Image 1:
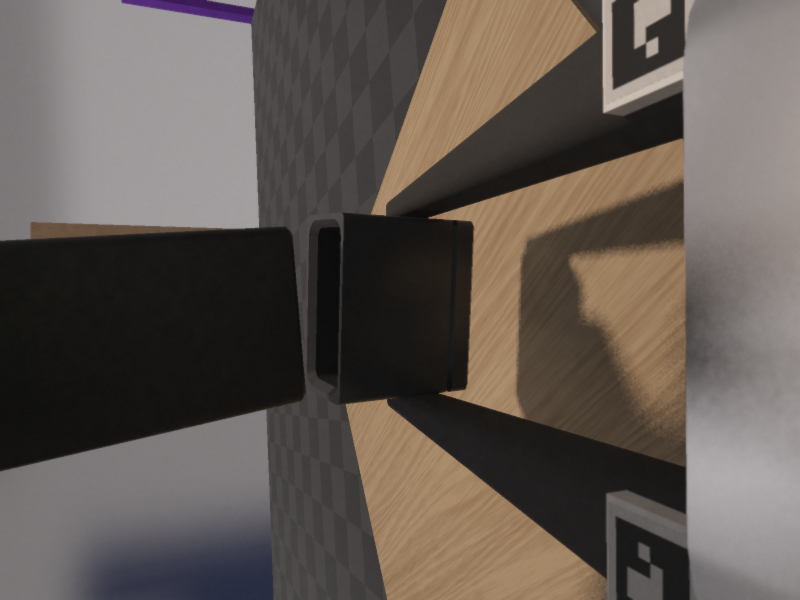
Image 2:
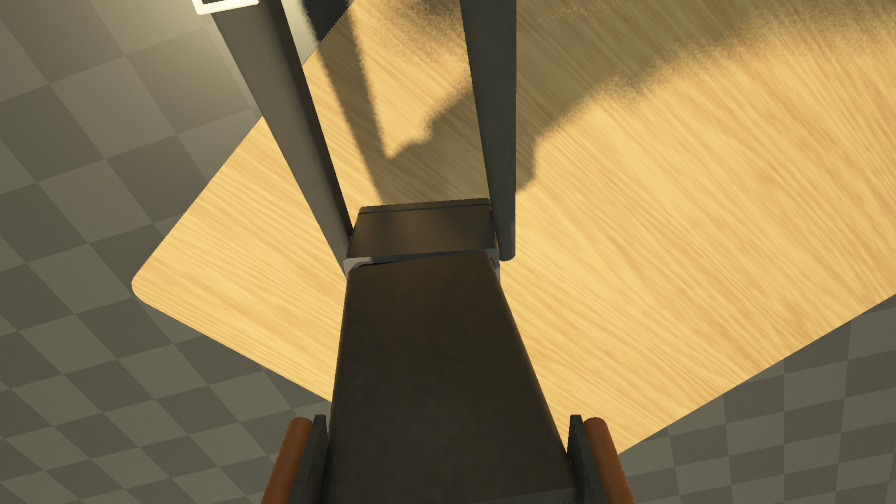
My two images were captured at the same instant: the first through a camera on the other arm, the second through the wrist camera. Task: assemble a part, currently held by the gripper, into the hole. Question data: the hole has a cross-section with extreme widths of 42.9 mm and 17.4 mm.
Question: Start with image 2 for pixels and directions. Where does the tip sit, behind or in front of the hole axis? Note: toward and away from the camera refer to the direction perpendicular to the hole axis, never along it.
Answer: In front
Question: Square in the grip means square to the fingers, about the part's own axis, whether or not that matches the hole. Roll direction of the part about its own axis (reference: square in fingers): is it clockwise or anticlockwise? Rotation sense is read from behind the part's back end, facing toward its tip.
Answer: Anticlockwise
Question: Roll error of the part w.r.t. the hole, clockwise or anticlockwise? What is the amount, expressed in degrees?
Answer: Anticlockwise, 1°
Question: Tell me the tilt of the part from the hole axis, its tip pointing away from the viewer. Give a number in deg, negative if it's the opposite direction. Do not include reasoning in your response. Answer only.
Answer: +5
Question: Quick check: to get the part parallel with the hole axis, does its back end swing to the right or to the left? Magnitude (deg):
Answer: Left, 5°
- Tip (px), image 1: [287, 312]
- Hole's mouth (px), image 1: [322, 306]
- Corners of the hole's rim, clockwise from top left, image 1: [311, 227], [337, 226], [334, 390], [309, 377]
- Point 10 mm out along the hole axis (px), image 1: [287, 307]
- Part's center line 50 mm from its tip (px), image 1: [53, 345]
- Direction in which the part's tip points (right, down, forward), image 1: [0.82, -0.12, 0.56]
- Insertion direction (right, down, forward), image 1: [0.86, -0.02, 0.51]
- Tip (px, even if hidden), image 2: [421, 282]
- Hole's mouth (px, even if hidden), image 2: [424, 286]
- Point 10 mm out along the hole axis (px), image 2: [423, 302]
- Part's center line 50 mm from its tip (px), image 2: [433, 381]
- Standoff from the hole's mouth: 13.4 mm
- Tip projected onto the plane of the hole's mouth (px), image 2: [422, 260]
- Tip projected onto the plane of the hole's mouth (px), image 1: [337, 311]
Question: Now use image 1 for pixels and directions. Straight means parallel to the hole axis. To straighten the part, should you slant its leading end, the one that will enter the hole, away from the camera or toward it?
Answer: toward
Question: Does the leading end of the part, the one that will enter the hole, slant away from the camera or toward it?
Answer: away
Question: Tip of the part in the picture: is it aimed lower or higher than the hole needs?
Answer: higher
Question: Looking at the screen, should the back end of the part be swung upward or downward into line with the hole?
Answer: upward
